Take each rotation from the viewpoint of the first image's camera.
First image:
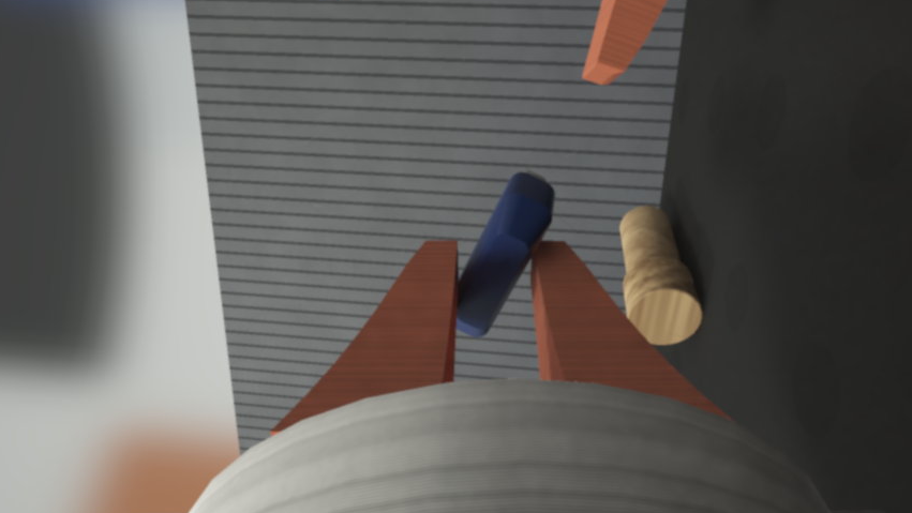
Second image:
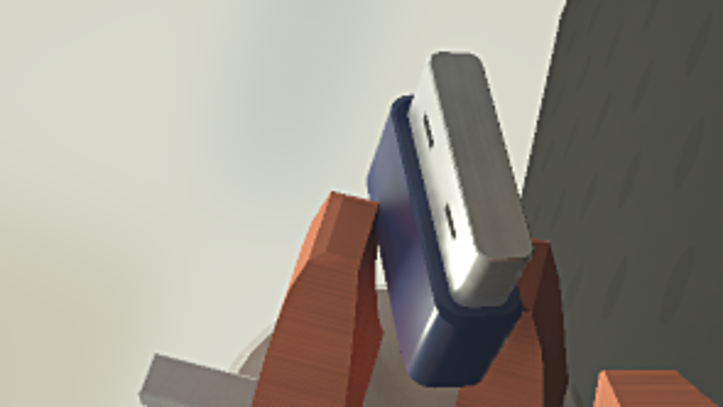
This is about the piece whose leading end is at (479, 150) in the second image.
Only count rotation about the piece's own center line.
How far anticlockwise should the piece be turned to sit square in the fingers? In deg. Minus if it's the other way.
25.0
